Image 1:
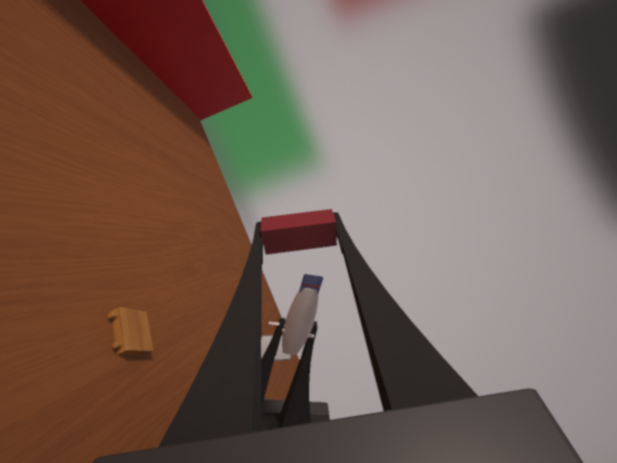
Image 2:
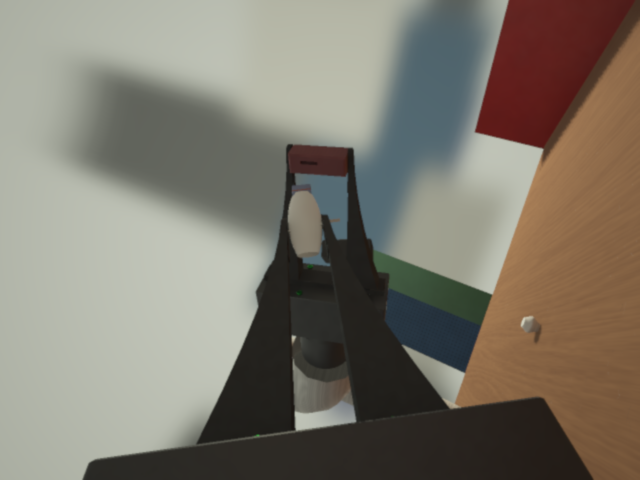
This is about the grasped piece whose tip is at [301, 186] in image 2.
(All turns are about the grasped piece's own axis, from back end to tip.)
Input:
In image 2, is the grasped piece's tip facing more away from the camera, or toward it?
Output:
away

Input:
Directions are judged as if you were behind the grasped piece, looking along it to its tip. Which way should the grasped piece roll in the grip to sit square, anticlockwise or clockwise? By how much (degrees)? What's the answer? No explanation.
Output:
clockwise, 1.0°

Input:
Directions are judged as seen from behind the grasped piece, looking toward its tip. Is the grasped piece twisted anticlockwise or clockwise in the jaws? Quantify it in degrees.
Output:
anticlockwise, 1.0°
